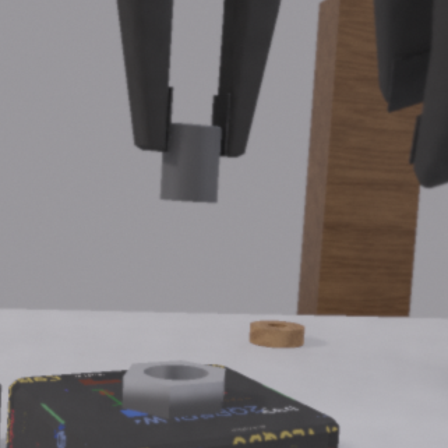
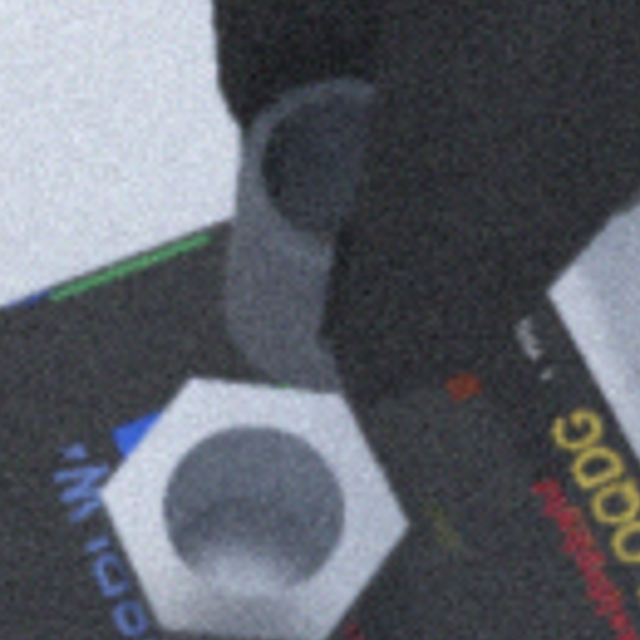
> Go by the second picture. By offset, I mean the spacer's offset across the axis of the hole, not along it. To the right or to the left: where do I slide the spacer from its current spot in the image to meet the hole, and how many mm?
To the left, 3.5 mm
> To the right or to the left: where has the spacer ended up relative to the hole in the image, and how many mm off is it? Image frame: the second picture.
To the right, 3.5 mm
